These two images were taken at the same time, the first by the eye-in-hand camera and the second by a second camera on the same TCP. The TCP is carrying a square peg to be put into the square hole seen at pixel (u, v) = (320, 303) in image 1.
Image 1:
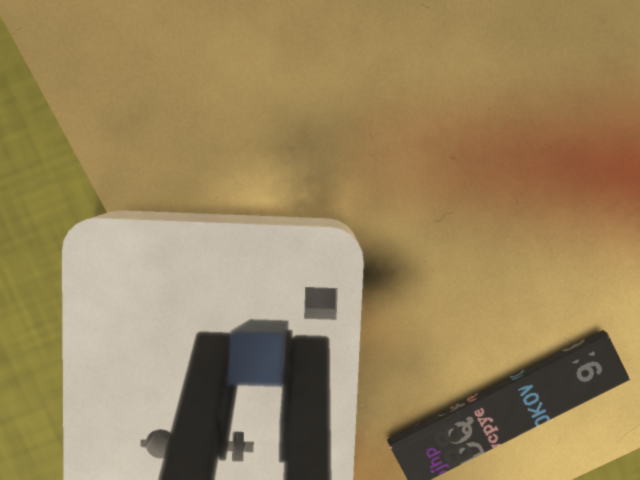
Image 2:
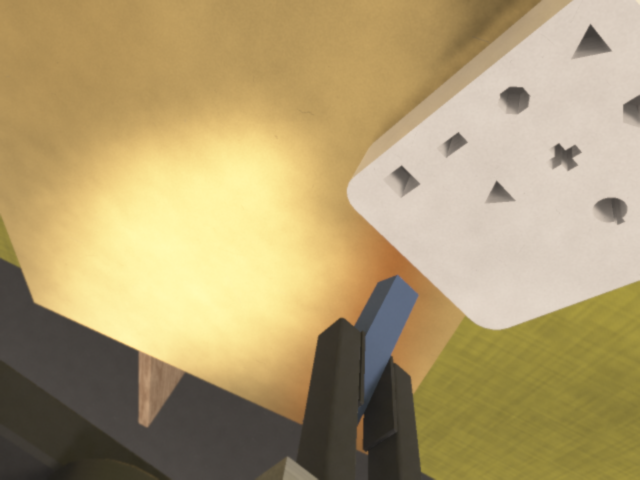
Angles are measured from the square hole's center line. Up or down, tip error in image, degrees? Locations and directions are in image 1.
Down 11°
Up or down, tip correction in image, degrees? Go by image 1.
Up 11°
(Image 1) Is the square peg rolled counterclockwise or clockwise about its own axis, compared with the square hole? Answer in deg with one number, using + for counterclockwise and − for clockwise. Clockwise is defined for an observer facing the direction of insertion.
0
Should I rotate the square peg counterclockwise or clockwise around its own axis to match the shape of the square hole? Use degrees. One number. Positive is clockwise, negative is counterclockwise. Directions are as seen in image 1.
0
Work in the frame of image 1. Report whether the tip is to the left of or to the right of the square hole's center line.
Left
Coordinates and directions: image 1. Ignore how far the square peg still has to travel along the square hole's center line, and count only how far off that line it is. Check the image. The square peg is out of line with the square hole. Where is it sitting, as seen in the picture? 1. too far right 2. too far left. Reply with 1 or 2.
2
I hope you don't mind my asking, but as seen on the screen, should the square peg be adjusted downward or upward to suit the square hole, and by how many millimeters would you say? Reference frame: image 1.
Downward, 0.7 mm
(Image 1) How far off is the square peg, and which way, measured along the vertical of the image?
0.7 mm toward the top
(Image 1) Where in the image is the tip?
(268, 339)
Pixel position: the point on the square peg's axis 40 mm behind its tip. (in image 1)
(258, 355)
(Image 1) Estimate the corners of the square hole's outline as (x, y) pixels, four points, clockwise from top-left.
(305, 286), (337, 288), (336, 319), (304, 318)
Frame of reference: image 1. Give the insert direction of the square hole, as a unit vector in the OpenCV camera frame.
[-0.01, -0.13, 0.99]
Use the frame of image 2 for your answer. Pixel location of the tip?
(398, 287)
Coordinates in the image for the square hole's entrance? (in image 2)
(401, 181)
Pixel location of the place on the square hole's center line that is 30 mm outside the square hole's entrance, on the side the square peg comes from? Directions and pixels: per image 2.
(378, 235)
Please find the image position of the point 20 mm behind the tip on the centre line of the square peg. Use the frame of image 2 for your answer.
(370, 343)
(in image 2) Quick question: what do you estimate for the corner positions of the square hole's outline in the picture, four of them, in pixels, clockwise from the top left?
(382, 179), (401, 165), (420, 184), (400, 198)
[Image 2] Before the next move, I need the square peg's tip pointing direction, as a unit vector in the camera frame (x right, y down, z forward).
[0.46, -0.68, 0.56]
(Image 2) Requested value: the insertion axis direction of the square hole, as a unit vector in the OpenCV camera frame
[0.35, -0.61, 0.71]
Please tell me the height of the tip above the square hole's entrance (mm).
41.0 mm
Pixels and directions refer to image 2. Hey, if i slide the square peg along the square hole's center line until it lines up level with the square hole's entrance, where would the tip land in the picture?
(425, 207)
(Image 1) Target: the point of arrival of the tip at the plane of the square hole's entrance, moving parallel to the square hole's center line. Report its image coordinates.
(277, 301)
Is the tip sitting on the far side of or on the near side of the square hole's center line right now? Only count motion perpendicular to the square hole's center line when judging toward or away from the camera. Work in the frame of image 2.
Far side
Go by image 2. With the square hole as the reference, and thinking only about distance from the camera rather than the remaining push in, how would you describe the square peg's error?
Further from the camera than the target
